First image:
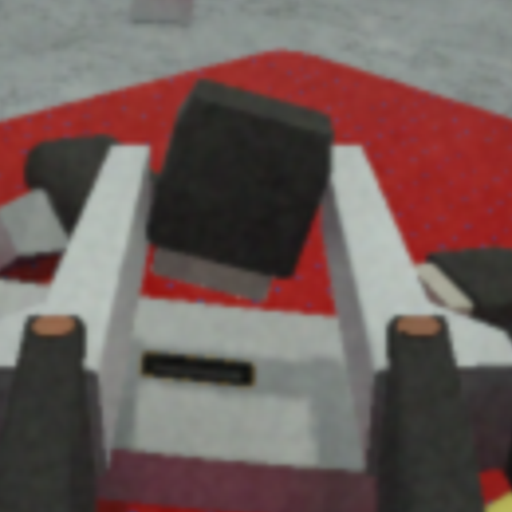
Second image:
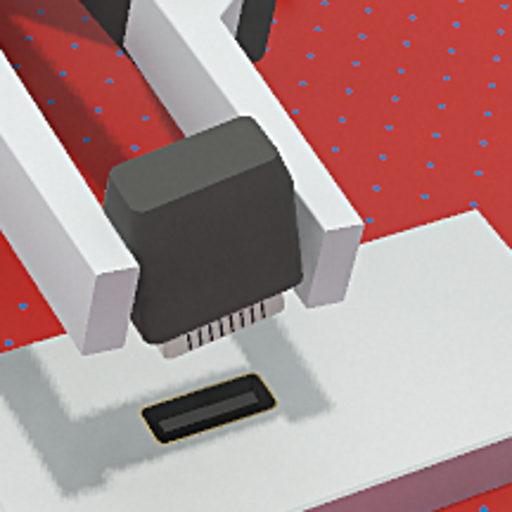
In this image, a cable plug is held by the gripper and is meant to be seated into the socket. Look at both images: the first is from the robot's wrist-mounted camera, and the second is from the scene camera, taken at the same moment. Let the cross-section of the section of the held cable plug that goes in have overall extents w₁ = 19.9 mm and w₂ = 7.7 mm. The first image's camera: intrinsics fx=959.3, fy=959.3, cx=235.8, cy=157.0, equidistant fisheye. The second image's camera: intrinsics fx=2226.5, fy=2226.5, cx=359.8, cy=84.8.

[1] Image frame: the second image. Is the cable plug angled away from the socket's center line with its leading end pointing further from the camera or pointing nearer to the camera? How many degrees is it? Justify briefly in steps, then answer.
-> If it were straight, the cable plug would be seen about 46° from end-on
It's seen about 43° from end-on
Its upper end leans 46 - 43 = 3° nearer to the camera, so its leading end points further from the camera
=> Further, 3°
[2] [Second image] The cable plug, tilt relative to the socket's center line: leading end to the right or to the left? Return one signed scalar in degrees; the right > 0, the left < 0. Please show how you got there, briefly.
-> Leading end at (216, 319)
30 mm back along its center line: (195, 174)
If it were straight, that would be at (228, 165)
The difference has a component of 31.9 px to the left
At about 7.18 px/mm, that's 31.9 / 7.18 = 4.4 mm
Its upper end leans asin(4.4 / 30) = 8° that way, so its leading end points to the right
=> 8
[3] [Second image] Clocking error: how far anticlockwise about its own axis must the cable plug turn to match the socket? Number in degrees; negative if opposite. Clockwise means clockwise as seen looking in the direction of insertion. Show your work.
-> Across its leading end, its midline runs from (155, 345) to (276, 293)
Matched to the socket, that would run from (155, 346) to (276, 293)
So it's rolled about 0°
=> 0
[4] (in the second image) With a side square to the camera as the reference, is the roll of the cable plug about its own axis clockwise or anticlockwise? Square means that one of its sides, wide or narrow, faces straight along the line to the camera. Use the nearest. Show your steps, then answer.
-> Across its leading end, its midline runs from (155, 345) to (276, 293)
Square to the camera, that would run from (149, 329) to (282, 309)
So it's rolled about 20° anticlockwise
=> Anticlockwise
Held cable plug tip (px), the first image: (209, 278)
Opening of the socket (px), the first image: (197, 369)
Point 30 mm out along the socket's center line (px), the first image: (216, 220)
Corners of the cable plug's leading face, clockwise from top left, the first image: (154, 252), (264, 281), (265, 303), (150, 274)
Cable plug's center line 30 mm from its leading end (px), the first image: (260, 118)
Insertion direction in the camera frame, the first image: [-0.12, 0.92, 0.37]
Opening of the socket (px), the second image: (209, 408)
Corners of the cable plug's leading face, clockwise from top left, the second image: (144, 329), (264, 277), (287, 310), (166, 362)
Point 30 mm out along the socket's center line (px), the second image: (220, 264)
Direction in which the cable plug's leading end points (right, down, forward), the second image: [0.05, 0.74, 0.67]
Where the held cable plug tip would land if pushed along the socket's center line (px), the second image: (209, 408)
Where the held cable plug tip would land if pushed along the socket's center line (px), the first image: (197, 368)
